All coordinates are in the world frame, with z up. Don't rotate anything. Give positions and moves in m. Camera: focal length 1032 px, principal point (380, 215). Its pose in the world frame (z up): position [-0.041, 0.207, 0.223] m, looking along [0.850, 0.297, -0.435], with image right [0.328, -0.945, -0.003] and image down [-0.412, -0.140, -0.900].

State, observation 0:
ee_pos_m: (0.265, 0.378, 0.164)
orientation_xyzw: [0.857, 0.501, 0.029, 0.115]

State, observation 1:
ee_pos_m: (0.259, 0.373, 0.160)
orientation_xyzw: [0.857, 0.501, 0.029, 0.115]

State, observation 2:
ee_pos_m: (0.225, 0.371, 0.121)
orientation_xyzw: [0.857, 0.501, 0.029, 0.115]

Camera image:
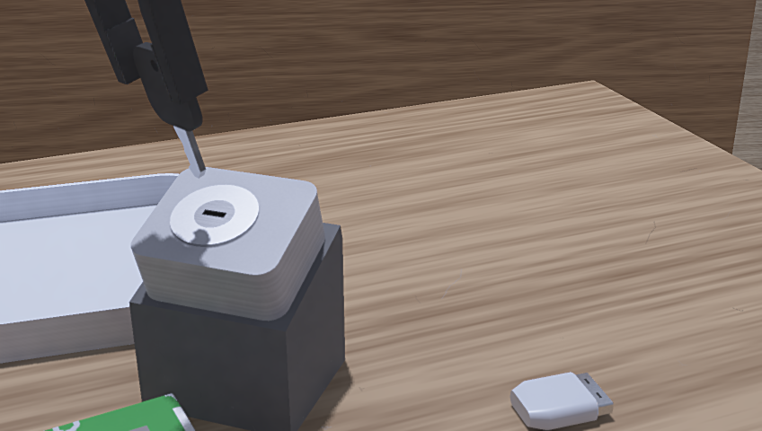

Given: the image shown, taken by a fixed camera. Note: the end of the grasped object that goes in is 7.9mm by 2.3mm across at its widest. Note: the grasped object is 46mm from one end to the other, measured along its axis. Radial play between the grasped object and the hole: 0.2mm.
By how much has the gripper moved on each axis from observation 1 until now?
(-0.034, -0.002, -0.039)

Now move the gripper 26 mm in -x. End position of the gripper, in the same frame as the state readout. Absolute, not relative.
(0.199, 0.371, 0.121)

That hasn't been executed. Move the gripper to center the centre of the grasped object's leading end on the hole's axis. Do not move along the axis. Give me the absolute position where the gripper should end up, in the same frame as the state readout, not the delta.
(0.225, 0.369, 0.121)
